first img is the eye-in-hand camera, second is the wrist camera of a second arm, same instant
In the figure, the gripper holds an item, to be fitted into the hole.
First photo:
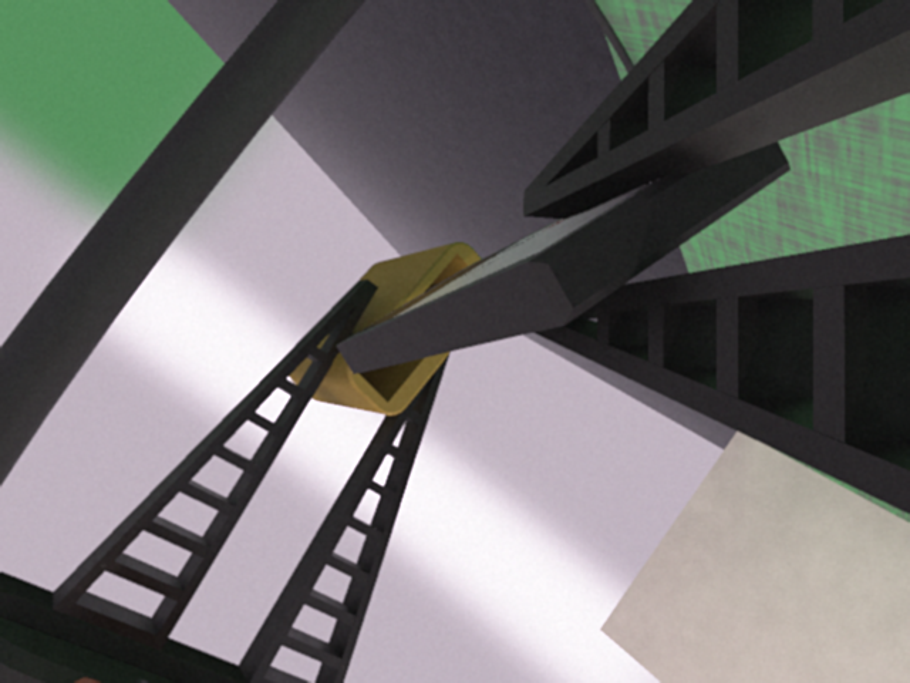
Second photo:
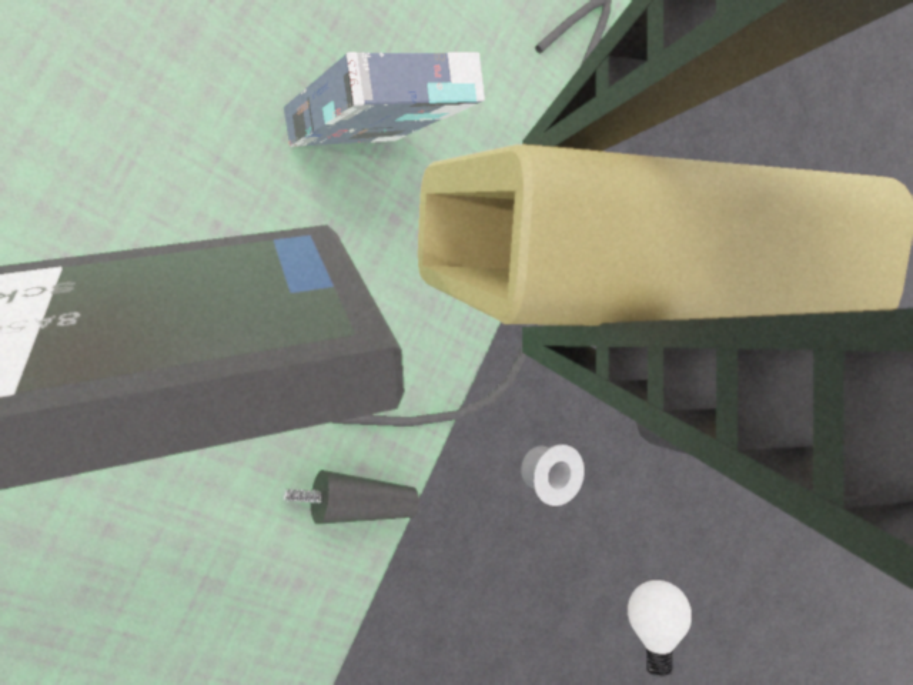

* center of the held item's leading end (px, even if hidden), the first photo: (411, 318)
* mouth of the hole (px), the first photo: (423, 325)
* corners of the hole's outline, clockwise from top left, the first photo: (457, 253), (484, 284), (387, 402), (356, 371)
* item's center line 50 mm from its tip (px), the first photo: (483, 289)
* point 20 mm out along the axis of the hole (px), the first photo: (456, 323)
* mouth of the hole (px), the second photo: (458, 236)
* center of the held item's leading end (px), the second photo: (365, 300)
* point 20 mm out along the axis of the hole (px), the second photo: (334, 229)
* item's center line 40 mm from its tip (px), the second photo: (71, 347)
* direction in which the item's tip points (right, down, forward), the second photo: [0.95, -0.17, 0.28]
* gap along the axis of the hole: 16 mm
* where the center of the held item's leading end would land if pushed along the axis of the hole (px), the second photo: (467, 302)
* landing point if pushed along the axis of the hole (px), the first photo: (387, 320)

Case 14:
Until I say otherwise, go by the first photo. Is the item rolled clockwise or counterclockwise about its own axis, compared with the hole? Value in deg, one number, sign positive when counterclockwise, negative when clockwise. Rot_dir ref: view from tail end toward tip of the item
-17

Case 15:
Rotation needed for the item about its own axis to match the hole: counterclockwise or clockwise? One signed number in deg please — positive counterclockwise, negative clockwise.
17

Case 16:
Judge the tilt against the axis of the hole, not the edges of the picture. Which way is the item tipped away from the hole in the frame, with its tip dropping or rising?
dropping

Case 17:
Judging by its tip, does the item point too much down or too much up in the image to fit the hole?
down

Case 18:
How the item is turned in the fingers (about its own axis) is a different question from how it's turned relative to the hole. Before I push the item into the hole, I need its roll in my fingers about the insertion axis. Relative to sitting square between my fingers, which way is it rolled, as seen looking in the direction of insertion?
Counterclockwise

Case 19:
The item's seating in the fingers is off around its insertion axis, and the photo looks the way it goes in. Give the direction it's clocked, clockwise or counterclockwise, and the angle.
counterclockwise, 31°

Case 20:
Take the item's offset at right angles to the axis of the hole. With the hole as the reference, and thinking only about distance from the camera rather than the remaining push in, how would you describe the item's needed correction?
Further from the camera

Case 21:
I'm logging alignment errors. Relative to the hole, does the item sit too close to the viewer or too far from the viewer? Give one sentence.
It sits too close to the viewer.

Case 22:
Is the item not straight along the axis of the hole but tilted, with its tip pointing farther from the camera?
yes

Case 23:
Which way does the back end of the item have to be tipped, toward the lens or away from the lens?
Away from the lens
